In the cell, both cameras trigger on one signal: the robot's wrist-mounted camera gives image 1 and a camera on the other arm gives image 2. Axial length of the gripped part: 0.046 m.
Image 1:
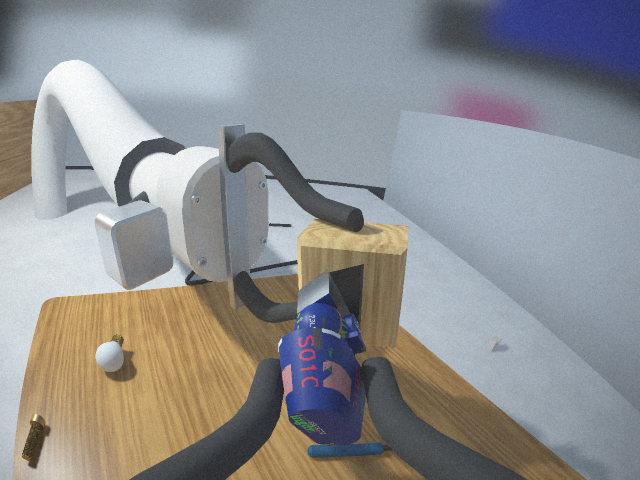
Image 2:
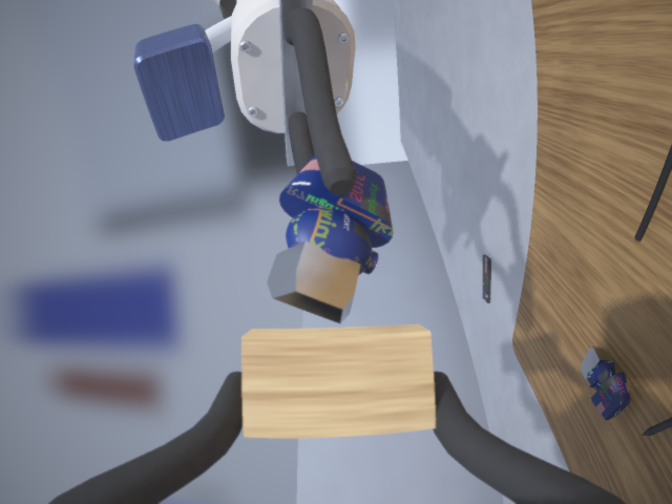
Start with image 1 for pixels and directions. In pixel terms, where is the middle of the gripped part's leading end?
[325, 293]
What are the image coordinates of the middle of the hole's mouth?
[341, 298]
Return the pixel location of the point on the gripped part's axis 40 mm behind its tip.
[326, 407]
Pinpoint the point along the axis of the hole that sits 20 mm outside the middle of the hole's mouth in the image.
[328, 332]
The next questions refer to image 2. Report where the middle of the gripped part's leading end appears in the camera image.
[313, 306]
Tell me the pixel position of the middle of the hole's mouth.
[333, 333]
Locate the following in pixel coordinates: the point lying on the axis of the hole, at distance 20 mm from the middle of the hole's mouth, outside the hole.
[330, 257]
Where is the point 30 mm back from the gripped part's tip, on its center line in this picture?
[338, 212]
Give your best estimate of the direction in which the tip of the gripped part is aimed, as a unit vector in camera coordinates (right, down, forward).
[-0.20, 0.82, -0.53]
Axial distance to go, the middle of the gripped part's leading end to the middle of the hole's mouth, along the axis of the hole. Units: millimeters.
6.4 mm
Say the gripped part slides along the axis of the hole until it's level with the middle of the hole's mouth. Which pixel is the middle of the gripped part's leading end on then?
[313, 332]
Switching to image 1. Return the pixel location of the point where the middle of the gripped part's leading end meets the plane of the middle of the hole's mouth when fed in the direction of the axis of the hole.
[329, 284]
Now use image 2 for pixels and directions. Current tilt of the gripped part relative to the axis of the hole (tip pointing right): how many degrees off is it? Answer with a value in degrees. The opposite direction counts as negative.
-14
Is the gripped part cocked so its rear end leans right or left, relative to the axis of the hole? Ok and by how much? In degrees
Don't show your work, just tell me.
right, 14°
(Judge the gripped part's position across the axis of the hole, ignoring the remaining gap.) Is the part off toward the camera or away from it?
toward
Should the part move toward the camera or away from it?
away
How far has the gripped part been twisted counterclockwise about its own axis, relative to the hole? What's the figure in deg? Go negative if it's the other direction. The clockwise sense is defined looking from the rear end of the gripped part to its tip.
20
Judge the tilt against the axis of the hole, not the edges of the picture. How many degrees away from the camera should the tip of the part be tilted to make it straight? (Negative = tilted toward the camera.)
15°
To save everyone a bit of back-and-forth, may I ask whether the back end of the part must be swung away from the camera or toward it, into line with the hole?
Toward
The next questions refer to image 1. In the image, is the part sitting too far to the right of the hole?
No
